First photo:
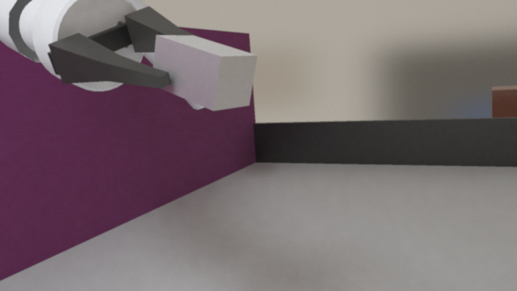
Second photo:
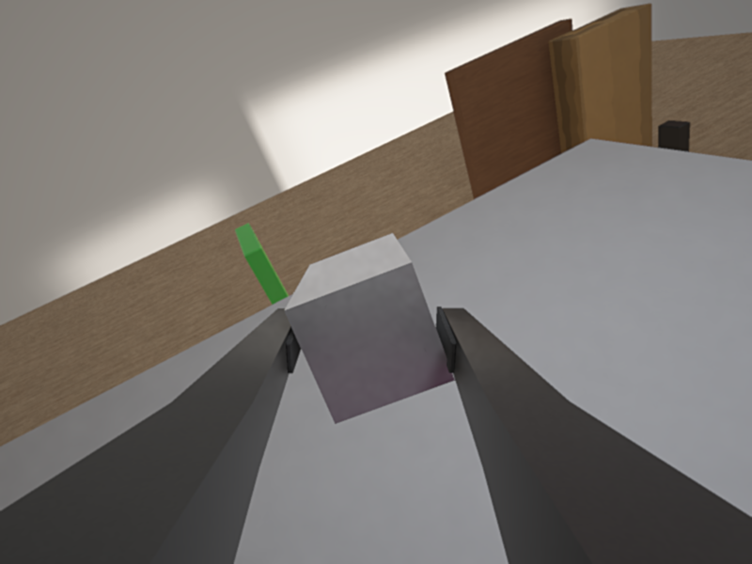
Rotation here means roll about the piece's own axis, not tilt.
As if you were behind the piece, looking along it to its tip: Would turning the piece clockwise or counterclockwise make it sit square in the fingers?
clockwise
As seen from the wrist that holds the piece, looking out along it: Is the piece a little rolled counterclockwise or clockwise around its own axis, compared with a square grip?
counterclockwise
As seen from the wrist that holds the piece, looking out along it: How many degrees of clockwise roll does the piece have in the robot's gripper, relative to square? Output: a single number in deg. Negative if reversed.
-21
